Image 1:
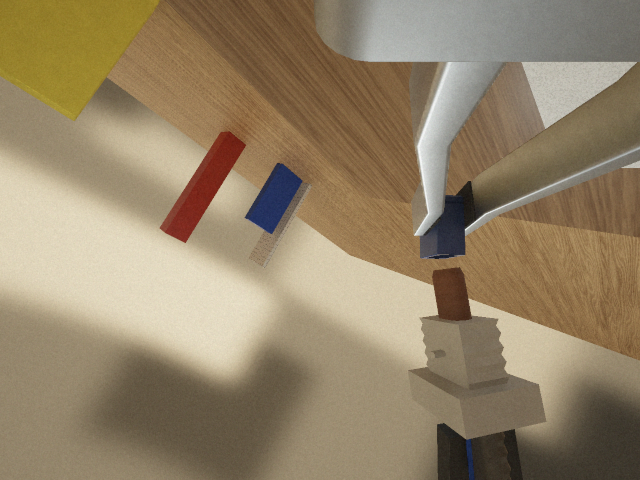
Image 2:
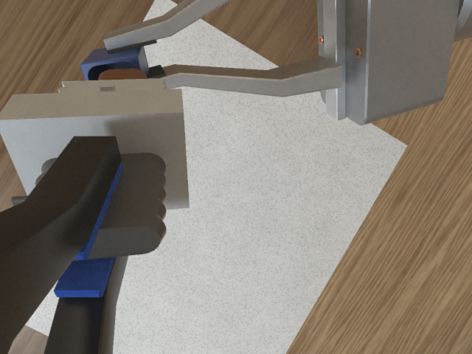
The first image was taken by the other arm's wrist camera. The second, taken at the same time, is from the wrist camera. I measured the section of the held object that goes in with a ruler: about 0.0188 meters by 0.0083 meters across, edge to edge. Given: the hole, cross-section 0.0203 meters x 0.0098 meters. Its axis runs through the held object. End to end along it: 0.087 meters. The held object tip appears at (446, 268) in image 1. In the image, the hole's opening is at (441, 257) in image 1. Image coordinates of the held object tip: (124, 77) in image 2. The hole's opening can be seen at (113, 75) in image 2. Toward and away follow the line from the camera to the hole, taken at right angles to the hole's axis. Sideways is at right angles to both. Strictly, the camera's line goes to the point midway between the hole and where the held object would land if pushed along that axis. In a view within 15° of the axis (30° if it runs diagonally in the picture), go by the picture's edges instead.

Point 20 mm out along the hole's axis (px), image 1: (442, 299)
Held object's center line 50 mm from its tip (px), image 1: (465, 382)
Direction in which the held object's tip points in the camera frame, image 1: [-0.12, -0.98, 0.14]
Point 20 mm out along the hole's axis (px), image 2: (104, 90)
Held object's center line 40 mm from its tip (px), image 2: (113, 129)
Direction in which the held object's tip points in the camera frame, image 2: [-0.15, -0.63, 0.77]
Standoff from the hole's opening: 5.9 mm
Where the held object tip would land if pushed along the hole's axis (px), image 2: (125, 73)
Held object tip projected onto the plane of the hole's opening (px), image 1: (445, 256)
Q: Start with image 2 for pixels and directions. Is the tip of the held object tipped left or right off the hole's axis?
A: Left
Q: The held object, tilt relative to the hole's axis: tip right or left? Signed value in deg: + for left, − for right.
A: 5
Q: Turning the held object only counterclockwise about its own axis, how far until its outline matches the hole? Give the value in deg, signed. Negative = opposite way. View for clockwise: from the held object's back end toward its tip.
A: 7
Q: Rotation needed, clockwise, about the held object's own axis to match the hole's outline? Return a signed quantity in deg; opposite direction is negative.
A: -7
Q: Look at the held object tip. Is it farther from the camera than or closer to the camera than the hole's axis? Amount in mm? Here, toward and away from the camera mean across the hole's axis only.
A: Closer, 3.6 mm
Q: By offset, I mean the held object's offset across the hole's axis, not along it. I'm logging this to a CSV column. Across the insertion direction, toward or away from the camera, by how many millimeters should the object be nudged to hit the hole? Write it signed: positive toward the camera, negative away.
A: -3.6
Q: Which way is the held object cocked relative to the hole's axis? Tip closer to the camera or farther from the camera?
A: Closer
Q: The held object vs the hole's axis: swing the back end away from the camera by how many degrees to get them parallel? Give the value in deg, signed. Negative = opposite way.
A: -6
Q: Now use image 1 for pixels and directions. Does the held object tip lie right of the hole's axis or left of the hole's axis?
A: Right
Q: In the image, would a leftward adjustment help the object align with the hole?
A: Yes
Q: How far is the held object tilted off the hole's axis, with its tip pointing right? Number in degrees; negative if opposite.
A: -8
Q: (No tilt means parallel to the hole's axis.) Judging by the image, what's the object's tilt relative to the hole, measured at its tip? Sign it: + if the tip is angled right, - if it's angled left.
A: -8°
